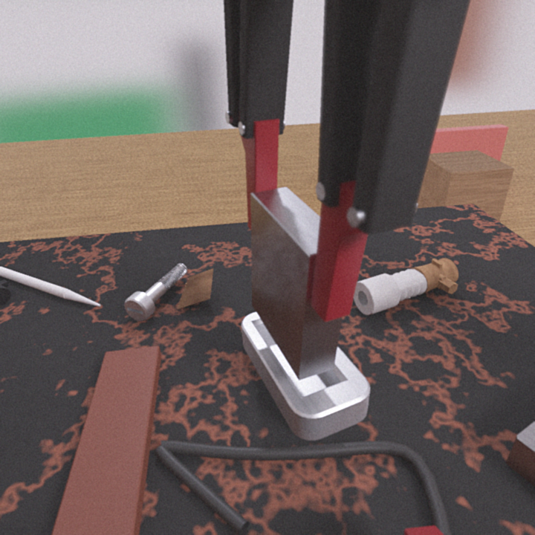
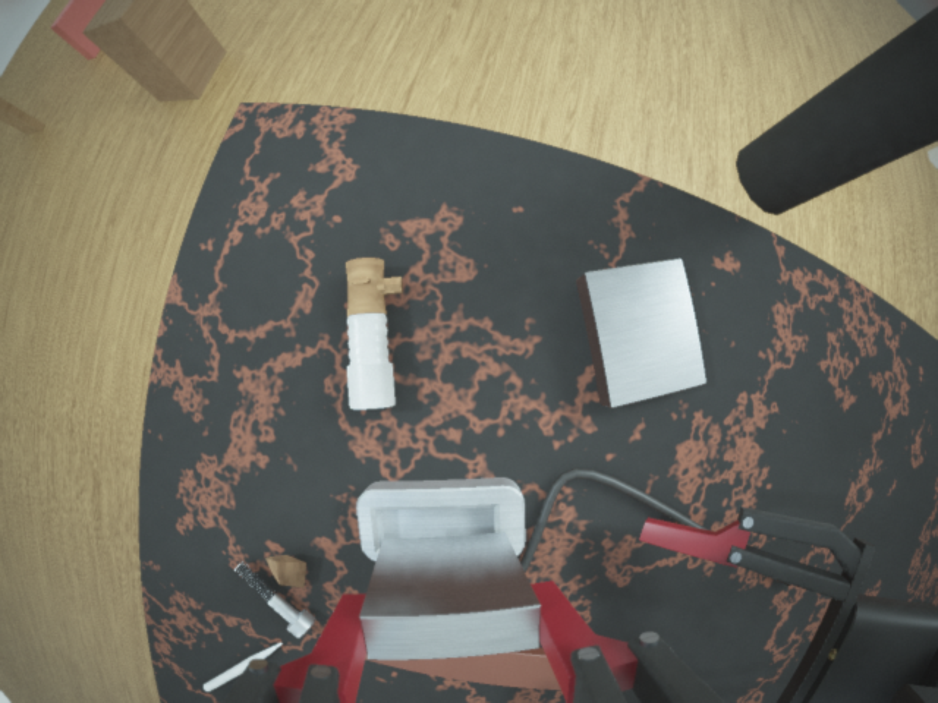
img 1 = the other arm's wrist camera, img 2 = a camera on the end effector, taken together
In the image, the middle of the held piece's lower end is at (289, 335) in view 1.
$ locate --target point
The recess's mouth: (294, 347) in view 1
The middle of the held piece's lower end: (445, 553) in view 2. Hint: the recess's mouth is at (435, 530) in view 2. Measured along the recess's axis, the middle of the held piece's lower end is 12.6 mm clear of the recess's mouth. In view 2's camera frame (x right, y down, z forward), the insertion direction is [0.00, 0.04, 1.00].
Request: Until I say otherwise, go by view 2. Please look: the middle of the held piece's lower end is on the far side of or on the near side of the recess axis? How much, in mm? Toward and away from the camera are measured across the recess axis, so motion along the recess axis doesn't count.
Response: 3.8 mm to the far side
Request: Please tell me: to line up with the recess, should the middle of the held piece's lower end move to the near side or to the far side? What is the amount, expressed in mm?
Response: 3.8 mm to the near side
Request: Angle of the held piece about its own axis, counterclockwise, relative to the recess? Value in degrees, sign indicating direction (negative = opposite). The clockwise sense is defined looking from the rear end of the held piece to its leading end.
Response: 0
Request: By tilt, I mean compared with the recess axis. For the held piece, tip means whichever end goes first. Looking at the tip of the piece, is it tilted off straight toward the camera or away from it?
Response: Away
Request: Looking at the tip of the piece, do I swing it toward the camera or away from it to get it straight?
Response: Toward
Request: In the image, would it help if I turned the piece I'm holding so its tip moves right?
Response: Yes
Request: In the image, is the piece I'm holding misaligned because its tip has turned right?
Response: No
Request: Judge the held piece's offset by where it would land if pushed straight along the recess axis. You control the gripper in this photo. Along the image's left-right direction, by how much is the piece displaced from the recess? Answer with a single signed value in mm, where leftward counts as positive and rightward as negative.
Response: -5.5 mm
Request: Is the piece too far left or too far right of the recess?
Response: right
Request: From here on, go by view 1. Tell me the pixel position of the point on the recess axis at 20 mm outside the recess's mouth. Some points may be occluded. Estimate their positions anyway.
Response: (294, 312)
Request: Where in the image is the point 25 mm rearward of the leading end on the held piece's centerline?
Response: (292, 288)
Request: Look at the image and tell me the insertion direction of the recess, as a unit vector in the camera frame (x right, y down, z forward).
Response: [0.04, 0.86, 0.52]
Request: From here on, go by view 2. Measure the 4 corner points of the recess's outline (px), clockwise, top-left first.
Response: (374, 511), (494, 508), (496, 547), (379, 549)
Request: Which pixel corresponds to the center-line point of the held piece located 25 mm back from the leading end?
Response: (447, 583)
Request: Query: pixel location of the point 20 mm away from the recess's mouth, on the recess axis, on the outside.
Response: (431, 551)
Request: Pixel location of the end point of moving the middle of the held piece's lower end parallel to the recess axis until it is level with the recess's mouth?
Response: (447, 540)
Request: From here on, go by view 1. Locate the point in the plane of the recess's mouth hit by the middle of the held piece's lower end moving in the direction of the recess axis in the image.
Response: (289, 357)
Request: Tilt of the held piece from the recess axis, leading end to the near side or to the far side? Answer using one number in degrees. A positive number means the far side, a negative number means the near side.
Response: +4
